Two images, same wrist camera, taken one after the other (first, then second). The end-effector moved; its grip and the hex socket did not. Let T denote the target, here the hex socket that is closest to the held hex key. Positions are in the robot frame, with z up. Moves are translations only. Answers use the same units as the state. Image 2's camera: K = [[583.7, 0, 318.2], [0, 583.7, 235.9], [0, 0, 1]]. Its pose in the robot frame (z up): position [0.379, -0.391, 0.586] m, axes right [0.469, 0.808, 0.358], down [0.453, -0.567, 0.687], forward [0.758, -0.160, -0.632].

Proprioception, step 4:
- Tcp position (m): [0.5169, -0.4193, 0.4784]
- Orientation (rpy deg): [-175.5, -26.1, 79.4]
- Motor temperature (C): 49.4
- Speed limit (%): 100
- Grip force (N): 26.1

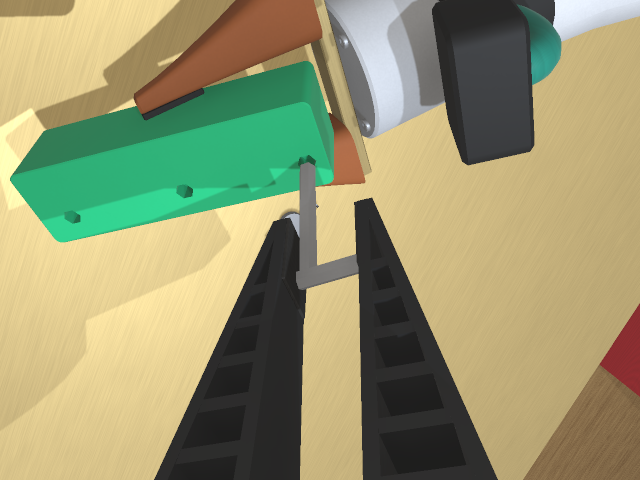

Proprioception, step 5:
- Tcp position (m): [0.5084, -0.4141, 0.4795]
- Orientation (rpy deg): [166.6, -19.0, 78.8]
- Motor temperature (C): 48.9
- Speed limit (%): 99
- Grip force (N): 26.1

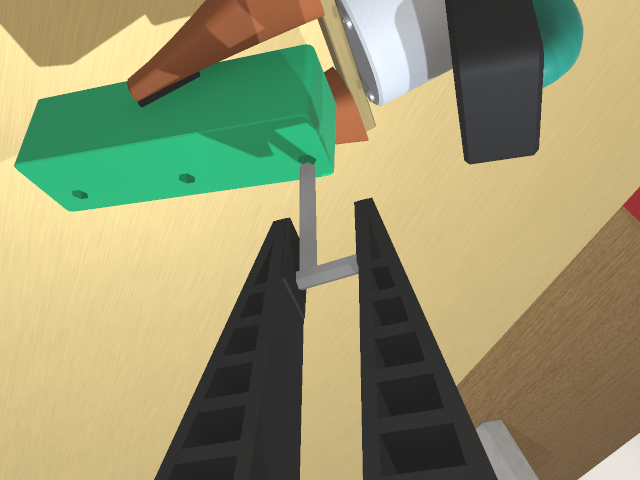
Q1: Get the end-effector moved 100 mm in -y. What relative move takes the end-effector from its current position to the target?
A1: [0.0000, -0.1000, 0.0000]
